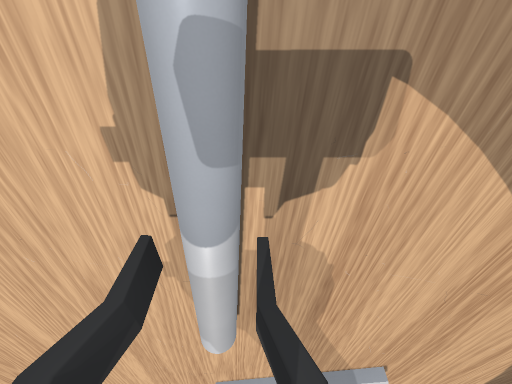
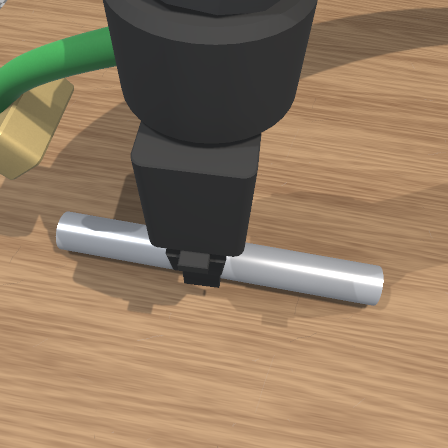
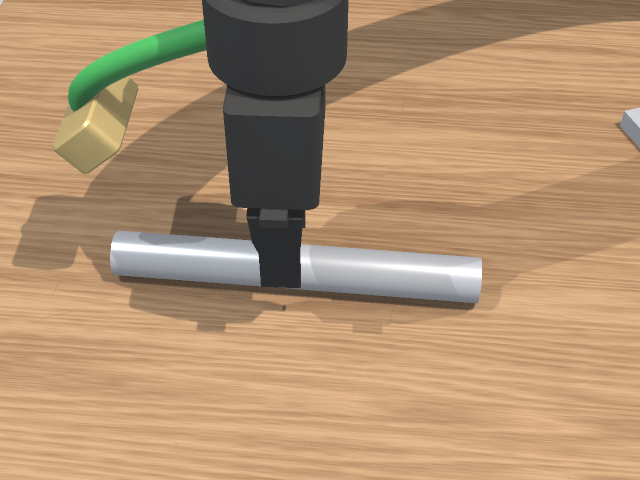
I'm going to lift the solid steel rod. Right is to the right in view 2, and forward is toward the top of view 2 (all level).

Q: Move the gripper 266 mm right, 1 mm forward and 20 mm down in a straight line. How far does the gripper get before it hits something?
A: About 54 mm
